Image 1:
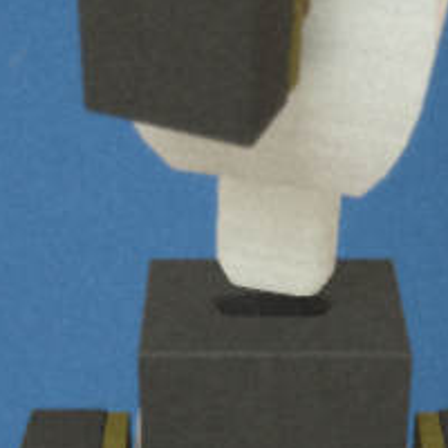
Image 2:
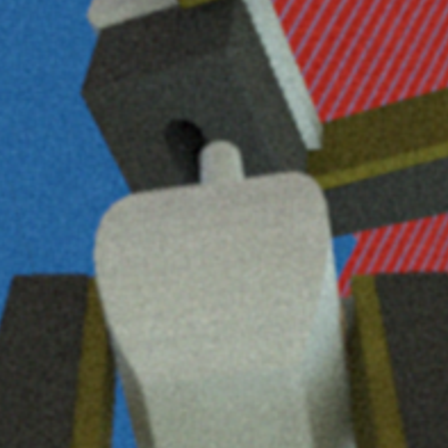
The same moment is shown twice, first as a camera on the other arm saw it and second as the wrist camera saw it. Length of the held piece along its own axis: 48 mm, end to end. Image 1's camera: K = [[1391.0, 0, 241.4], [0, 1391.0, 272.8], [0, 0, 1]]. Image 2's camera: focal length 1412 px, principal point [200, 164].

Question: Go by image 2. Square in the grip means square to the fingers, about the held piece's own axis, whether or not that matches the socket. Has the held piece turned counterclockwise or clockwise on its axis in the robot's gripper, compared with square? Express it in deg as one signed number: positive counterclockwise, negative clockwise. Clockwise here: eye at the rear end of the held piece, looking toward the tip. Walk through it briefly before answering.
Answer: Across its tip, its midline runs from [208, 176] to [239, 171]
Square in the fingers, that would run from [208, 174] to [239, 173]
So it's rolled about 9° counterclockwise
So: 9
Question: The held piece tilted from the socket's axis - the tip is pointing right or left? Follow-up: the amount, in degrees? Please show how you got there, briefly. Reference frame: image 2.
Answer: Tip at [224, 173]
30 mm back along its center line: [229, 326]
If it were straight, that would be at [199, 343]
The difference has a component of 27.0 px right
At about 9.78 px/mm, that's 27.0 / 9.78 = 2.8 mm
Its rear end leans asin(2.8 / 30) = 5° that way, so its tip points left
So: left, 5 deg
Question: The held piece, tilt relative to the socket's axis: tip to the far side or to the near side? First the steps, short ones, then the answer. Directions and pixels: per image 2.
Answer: Tip at [224, 173]
30 mm back along its center line: [229, 326]
If it were straight, that would be at [199, 343]
The difference has a component of 20.2 px to the near side
At about 7.34 px/mm, that's 20.2 / 7.34 = 2.8 mm
Its rear end leans asin(2.8 / 30) = 5° that way, so its tip points to the far side
So: far side
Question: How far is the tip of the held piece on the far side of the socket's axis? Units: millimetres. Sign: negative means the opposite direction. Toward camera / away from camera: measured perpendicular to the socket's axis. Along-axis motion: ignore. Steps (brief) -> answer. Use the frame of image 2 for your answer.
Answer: Image 2: tip at [224, 173], socket at [192, 158]
Image 1: tip at [274, 280], socket at [273, 302]
Let g be the gap along the axis, d the offset away from image 2's camera, and s the offset to the right in image 2
s ≈ 4.1 mm
In image 2 it looks 1.1 mm out along the axis: 0.58 g + 0.82 d - 0.02 s = 1.1
In image 1 it looks 2.2 mm out along the axis: 0.87 g + 0.23 d - 0.44 s = 2.2
Solving: g = 5.2 mm, d = -2.2 mm
So: -2.2
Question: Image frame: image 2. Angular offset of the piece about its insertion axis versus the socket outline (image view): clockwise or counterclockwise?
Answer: clockwise
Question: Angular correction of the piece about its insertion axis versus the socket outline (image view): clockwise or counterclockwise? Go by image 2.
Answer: counterclockwise
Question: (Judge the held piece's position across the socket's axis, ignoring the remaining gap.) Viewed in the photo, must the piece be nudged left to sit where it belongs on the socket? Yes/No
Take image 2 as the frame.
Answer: Yes
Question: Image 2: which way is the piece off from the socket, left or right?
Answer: right
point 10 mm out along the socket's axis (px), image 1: [274, 213]
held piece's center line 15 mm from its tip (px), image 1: [282, 144]
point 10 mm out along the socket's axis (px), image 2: [184, 207]
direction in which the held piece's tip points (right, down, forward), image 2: [0.00, -0.51, 0.86]
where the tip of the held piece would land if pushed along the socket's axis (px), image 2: [227, 149]
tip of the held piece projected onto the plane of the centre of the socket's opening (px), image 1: [273, 326]
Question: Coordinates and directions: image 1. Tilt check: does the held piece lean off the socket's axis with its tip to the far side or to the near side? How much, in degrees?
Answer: far side, 7 deg
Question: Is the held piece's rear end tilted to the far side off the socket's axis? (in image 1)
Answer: no
